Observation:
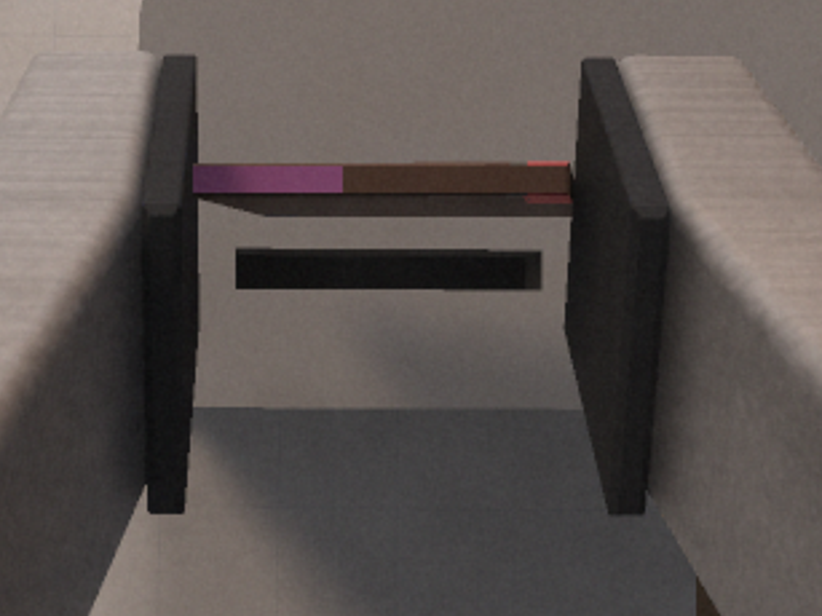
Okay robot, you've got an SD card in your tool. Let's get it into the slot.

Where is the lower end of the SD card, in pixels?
(420, 203)
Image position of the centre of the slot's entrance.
(389, 269)
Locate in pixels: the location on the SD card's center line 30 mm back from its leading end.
(380, 181)
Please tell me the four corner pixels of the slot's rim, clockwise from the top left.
(235, 248), (542, 250), (542, 290), (234, 288)
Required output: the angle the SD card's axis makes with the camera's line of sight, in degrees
6°
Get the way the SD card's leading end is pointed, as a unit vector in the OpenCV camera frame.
[0.13, 0.11, 0.99]
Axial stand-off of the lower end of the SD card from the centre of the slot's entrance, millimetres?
Unclear when looking along the axis: about 3 to 22 mm. A side view would help.
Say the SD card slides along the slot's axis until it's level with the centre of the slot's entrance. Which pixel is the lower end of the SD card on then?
(412, 211)
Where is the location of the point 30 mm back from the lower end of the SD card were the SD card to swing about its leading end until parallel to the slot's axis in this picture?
(451, 171)
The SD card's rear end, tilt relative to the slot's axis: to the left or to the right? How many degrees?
left, 9°
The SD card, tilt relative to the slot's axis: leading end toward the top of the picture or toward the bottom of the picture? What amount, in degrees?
up, 1°
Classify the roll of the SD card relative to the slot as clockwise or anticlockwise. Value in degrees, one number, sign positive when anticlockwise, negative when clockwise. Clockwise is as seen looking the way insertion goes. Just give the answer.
0
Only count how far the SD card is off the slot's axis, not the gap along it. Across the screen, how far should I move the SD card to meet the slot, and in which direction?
1.9 mm to the left
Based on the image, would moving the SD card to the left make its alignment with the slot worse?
No
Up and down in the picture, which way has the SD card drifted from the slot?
Up
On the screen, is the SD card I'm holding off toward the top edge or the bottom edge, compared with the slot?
top
